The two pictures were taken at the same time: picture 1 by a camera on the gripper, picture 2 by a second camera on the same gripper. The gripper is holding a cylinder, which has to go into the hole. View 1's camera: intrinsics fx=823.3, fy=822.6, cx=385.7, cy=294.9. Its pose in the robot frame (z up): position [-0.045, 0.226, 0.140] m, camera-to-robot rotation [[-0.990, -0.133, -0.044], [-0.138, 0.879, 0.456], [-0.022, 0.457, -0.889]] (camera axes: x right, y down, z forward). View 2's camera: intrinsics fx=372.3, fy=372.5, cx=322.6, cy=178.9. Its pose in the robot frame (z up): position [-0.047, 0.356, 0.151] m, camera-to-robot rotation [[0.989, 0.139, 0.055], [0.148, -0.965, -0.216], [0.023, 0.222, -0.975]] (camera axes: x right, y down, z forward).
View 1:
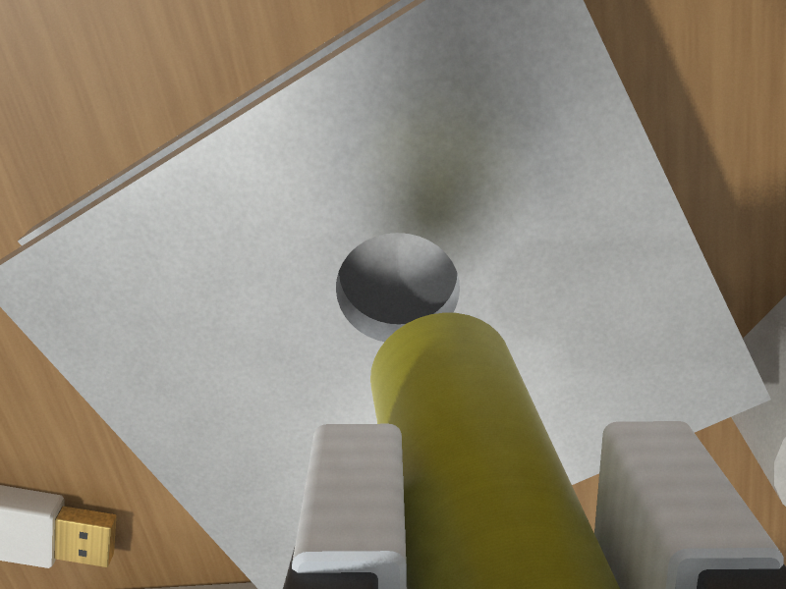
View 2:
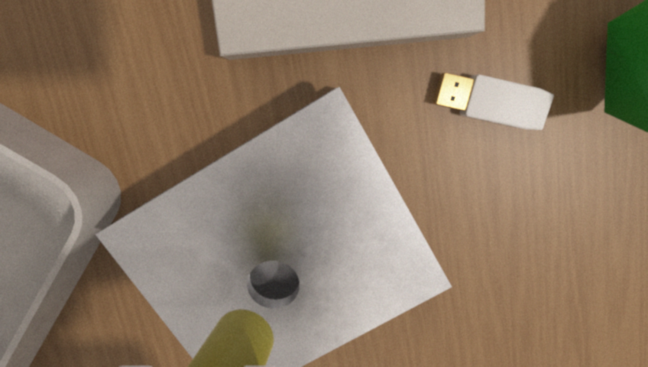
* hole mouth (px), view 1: (397, 290)
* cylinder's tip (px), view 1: (441, 374)
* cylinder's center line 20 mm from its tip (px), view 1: (474, 478)
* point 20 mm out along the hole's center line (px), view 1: (396, 355)
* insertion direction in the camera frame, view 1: [0.02, -0.46, 0.89]
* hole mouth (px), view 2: (273, 285)
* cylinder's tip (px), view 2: (244, 336)
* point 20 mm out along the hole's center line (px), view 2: (266, 315)
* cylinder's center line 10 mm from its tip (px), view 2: (232, 358)
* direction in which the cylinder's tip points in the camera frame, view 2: [0.12, -0.20, 0.97]
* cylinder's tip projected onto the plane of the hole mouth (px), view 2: (257, 289)
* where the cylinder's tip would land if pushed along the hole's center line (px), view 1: (434, 279)

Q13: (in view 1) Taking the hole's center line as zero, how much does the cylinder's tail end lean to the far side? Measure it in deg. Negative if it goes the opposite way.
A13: 2

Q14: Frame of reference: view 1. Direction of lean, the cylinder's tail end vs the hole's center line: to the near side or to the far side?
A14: far side

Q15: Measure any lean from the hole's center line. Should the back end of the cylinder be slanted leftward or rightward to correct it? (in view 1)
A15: It should be slanted leftward.

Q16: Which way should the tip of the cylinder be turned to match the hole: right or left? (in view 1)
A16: Right

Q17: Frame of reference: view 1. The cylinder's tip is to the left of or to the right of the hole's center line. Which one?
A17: right

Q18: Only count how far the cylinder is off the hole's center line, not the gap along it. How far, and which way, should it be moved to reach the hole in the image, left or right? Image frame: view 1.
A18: 5.9 mm left

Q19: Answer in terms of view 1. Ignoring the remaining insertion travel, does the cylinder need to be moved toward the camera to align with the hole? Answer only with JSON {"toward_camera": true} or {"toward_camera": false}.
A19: {"toward_camera": false}

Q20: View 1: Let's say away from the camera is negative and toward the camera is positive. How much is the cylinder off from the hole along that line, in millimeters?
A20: +1.8 mm
